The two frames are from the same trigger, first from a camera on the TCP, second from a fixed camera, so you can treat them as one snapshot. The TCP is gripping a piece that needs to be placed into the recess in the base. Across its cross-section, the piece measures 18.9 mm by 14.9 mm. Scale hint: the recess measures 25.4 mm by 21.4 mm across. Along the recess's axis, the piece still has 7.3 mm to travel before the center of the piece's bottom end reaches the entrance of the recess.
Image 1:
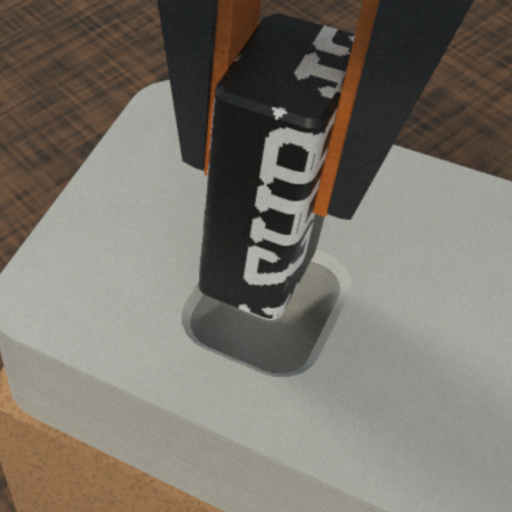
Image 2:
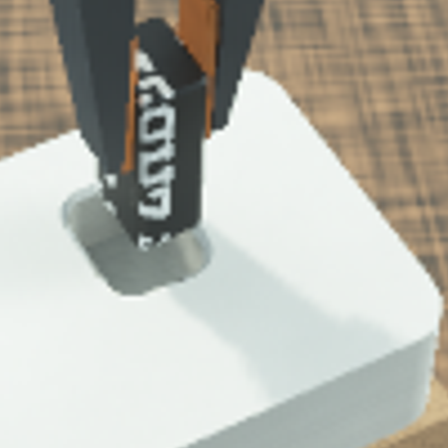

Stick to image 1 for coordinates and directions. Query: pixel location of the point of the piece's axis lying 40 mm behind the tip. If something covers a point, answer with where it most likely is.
(289, 85)

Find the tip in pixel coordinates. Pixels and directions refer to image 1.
(257, 269)

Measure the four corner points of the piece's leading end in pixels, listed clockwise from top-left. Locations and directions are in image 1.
(241, 220), (313, 247), (273, 321), (199, 291)

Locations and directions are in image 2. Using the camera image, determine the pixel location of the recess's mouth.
(135, 231)

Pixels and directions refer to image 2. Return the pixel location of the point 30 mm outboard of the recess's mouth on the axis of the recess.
(138, 134)

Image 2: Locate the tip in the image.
(147, 204)

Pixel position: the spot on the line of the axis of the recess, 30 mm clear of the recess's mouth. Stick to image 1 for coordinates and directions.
(289, 181)

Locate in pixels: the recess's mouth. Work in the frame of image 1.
(266, 299)

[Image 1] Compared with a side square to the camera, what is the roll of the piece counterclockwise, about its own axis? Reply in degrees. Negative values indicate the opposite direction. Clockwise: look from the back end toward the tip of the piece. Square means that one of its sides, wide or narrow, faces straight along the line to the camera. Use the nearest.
-15

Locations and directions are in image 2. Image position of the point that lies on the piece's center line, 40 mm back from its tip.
(151, 71)

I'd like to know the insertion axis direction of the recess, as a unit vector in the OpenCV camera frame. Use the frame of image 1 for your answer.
[0.08, 0.56, 0.83]

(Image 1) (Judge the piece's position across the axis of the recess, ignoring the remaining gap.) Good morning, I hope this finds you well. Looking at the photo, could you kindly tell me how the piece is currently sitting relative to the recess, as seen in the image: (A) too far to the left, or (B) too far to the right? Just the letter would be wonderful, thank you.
A

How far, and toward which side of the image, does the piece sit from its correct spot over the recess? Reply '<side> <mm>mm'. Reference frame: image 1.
left 3mm

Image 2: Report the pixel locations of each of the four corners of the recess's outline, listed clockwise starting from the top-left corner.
(57, 205), (150, 166), (215, 259), (120, 300)

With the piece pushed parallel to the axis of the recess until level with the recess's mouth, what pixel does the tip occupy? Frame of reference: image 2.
(147, 227)

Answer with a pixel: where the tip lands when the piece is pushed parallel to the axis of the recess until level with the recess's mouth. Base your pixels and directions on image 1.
(252, 294)

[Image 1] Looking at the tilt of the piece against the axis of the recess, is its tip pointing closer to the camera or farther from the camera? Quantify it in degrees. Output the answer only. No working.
0°

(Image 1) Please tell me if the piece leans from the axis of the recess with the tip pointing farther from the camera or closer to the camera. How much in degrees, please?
0°

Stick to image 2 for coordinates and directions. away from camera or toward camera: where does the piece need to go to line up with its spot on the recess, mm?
toward camera, 1 mm

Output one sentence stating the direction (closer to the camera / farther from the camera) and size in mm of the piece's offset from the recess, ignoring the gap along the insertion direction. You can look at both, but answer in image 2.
The piece is 1 mm farther from the camera.
